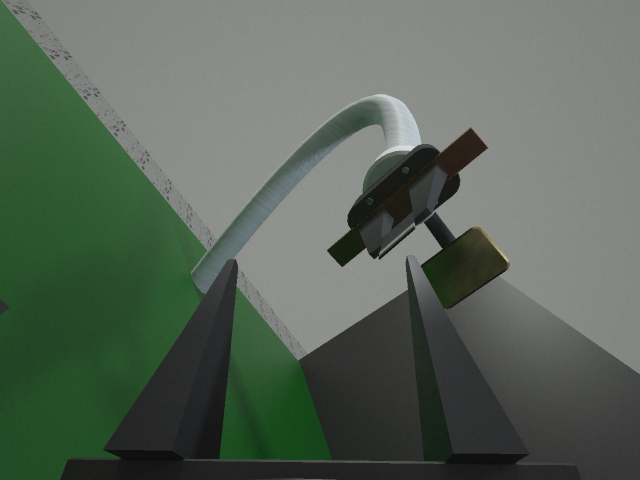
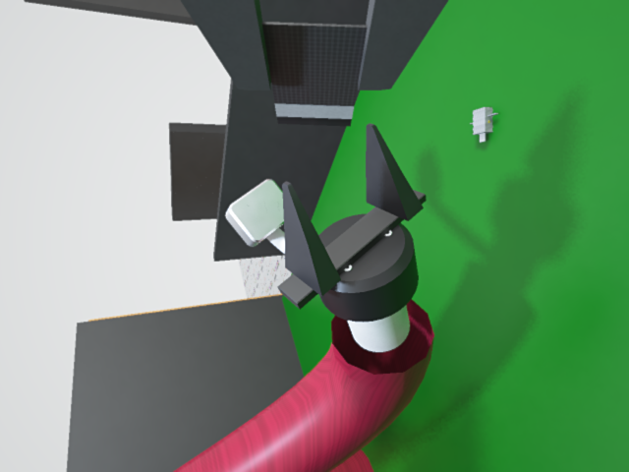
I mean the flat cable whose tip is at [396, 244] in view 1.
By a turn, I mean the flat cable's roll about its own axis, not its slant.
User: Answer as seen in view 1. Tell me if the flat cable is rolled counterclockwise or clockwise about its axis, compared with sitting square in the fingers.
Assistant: counterclockwise

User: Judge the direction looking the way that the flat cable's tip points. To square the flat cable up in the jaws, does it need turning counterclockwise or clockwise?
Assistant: counterclockwise

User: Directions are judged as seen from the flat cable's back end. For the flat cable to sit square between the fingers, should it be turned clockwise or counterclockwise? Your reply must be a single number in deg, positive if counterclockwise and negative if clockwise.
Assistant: 2
